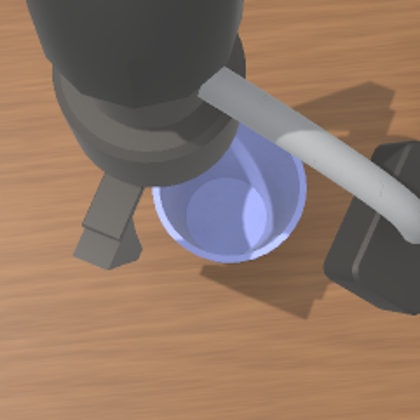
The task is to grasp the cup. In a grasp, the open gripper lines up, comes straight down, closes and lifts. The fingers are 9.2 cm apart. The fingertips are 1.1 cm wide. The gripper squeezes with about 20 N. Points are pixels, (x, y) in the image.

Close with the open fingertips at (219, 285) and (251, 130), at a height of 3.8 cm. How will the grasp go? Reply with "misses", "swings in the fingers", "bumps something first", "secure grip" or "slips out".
secure grip
